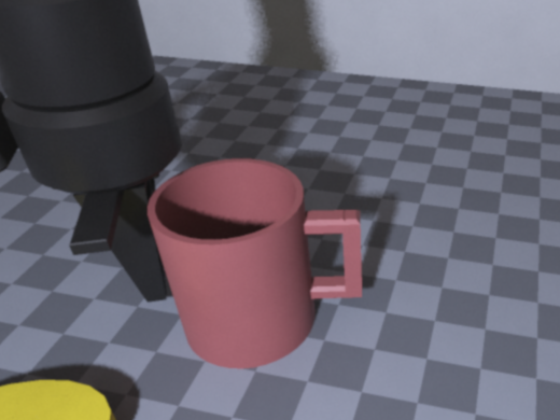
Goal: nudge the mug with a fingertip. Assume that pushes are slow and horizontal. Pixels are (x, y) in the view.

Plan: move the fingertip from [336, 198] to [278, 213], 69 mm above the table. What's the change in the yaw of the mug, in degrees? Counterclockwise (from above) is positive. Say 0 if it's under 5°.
0
